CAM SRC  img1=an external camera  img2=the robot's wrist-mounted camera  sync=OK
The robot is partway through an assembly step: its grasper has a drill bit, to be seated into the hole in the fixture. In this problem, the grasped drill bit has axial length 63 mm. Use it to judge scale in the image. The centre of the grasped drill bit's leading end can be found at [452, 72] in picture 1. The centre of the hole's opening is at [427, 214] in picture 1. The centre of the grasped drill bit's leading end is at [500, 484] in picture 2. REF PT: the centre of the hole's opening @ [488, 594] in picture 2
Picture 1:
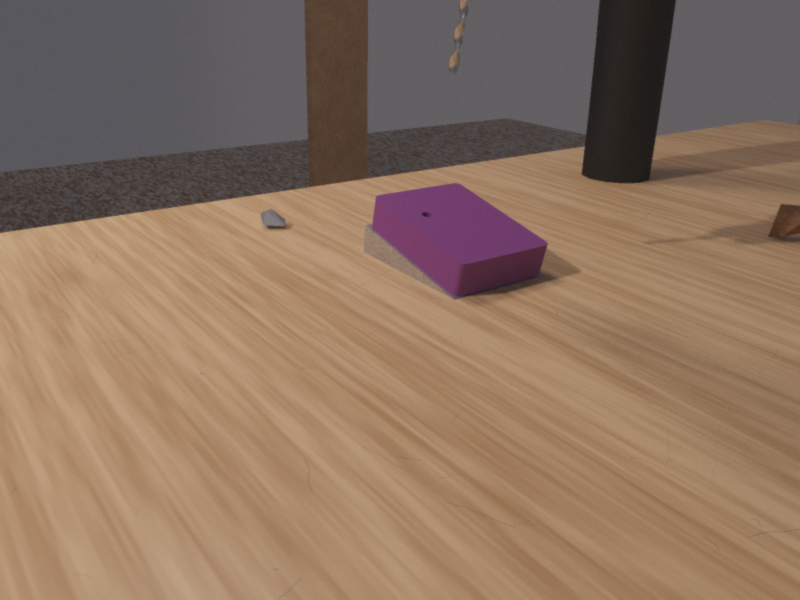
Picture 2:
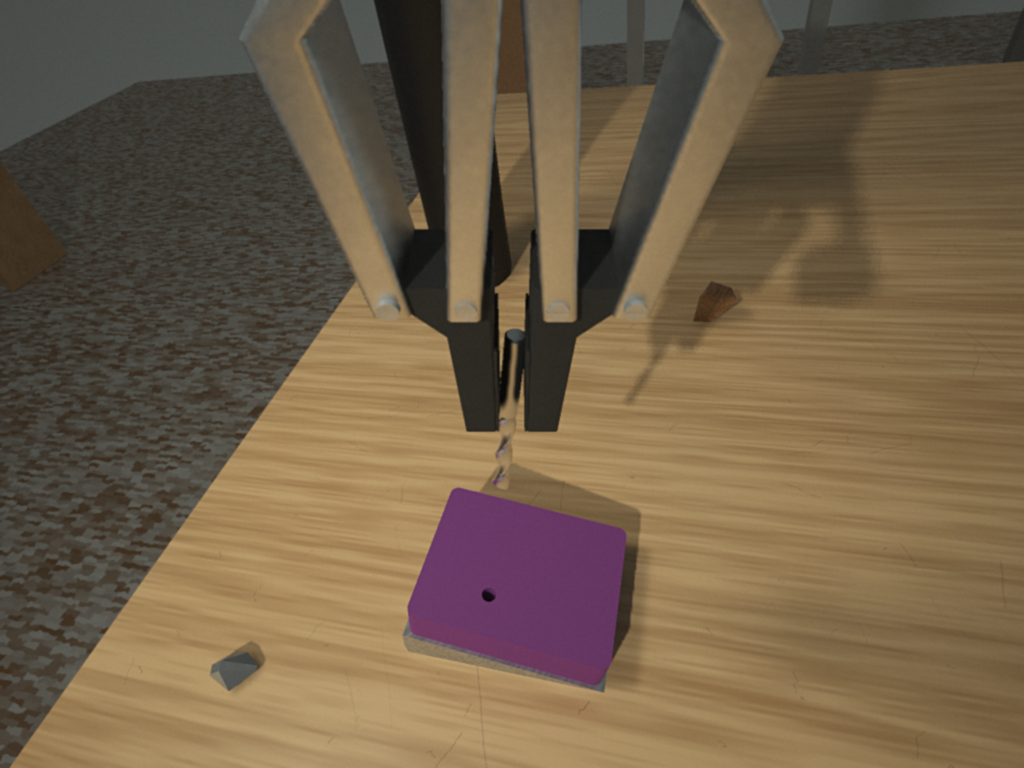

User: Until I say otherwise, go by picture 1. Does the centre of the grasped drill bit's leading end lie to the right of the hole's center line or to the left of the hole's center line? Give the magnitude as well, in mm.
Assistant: 0 mm
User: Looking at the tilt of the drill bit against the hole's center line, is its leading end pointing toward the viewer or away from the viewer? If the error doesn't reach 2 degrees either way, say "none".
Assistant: none
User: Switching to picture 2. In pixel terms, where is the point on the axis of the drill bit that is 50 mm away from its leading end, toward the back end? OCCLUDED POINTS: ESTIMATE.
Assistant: [511, 372]
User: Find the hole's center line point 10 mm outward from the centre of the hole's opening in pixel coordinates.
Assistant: [490, 584]
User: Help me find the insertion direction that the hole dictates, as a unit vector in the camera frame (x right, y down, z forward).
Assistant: [-0.07, 0.69, 0.72]
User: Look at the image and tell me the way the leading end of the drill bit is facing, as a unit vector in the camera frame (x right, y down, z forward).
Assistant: [-0.07, 0.69, 0.72]
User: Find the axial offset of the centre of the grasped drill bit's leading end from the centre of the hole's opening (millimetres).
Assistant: 80 mm
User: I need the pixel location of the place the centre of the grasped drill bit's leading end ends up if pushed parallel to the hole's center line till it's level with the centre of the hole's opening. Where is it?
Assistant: [489, 594]
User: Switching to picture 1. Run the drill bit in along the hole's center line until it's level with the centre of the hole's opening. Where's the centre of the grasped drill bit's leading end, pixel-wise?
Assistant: [427, 214]
